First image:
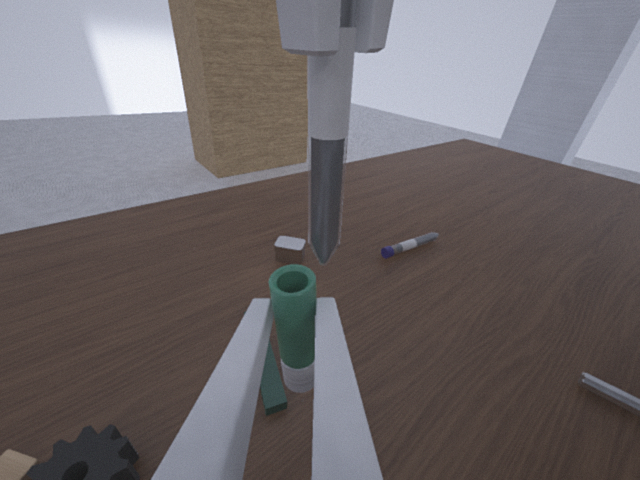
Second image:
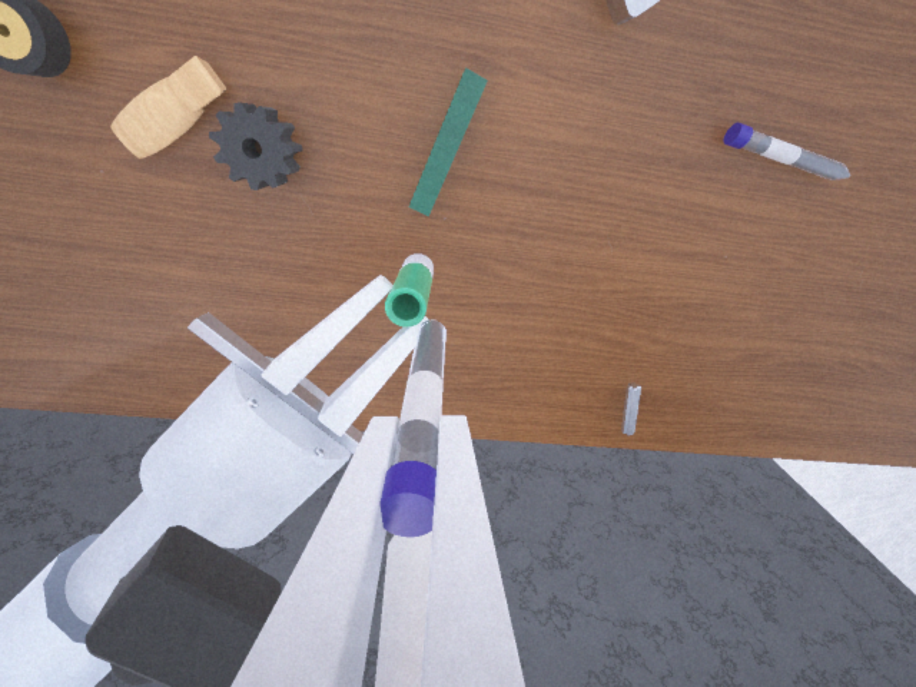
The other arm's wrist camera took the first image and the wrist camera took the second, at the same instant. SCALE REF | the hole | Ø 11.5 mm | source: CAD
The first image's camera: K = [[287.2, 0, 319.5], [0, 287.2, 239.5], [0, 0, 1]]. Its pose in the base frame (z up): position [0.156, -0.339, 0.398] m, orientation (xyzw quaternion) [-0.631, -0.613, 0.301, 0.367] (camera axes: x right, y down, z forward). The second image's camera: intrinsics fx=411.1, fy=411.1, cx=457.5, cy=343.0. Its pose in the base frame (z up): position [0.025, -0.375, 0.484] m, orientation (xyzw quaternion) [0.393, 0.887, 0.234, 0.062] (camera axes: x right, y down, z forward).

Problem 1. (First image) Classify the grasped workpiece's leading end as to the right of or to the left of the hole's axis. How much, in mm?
Right, 11.4 mm

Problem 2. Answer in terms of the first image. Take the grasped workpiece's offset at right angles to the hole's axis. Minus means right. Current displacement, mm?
-11.4 mm

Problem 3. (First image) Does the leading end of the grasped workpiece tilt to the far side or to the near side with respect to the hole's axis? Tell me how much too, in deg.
Far side, 2°

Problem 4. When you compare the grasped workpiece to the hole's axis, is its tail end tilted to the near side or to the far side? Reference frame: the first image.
Near side

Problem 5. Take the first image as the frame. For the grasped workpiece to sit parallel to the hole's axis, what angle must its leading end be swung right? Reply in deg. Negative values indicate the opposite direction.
+2

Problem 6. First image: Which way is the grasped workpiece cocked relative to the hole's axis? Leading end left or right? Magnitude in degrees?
Left, 2°

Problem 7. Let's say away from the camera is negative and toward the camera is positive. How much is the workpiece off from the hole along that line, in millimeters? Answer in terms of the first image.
-4.1 mm

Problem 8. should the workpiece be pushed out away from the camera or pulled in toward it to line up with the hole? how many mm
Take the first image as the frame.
pulled in toward the camera, 4.1 mm

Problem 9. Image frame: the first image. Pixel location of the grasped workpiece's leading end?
(323, 263)

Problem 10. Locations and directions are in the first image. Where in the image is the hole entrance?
(292, 278)

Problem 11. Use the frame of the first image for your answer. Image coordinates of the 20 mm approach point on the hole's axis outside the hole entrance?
(287, 231)

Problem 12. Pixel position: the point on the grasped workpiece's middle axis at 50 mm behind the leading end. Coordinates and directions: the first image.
(328, 117)

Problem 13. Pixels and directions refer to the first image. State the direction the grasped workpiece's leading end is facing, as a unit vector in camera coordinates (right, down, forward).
[-0.02, 0.80, 0.60]

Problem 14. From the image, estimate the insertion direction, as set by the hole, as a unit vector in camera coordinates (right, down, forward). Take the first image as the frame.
[0.02, 0.83, 0.56]

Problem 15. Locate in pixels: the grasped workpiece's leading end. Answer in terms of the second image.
(433, 322)

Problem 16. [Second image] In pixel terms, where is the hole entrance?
(405, 308)

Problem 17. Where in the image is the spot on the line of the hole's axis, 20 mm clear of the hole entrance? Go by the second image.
(399, 327)

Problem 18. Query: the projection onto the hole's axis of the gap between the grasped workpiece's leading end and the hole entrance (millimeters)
3.0 mm

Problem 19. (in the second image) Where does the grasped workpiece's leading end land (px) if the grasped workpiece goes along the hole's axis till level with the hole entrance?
(433, 319)

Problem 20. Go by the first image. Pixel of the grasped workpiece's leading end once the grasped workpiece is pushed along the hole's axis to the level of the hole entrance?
(323, 269)
